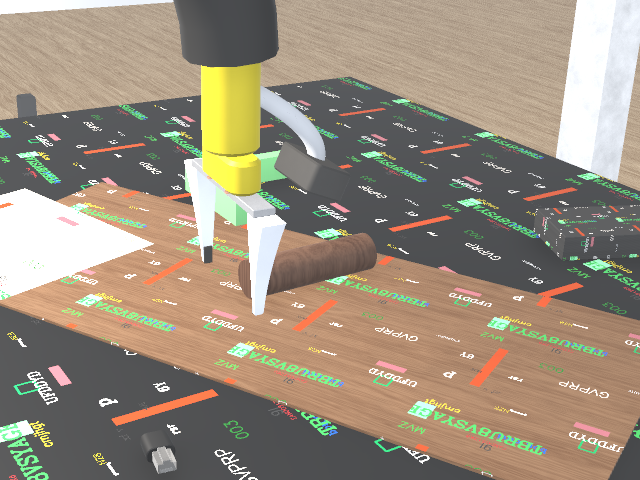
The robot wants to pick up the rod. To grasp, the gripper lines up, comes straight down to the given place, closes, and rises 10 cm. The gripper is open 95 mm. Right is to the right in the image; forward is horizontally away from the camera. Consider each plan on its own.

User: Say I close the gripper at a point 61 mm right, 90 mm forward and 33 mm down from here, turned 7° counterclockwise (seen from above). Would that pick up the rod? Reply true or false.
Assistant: true

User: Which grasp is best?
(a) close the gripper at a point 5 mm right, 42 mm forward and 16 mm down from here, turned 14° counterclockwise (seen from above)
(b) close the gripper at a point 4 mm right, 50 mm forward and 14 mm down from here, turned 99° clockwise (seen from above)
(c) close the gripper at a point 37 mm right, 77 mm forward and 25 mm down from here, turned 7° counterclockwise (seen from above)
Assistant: (c)

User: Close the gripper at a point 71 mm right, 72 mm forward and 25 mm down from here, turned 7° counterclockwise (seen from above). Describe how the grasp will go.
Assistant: It's held firmly, and lifts cleanly.

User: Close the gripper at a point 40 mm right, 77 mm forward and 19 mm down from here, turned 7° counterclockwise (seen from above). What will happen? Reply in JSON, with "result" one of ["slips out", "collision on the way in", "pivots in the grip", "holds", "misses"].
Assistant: {"result": "holds"}

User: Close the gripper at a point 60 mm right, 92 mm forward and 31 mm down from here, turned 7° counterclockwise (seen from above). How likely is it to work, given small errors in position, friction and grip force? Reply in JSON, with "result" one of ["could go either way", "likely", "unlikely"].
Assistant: {"result": "likely"}

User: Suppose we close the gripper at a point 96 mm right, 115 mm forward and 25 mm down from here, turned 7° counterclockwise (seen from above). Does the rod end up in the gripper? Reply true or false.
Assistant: true
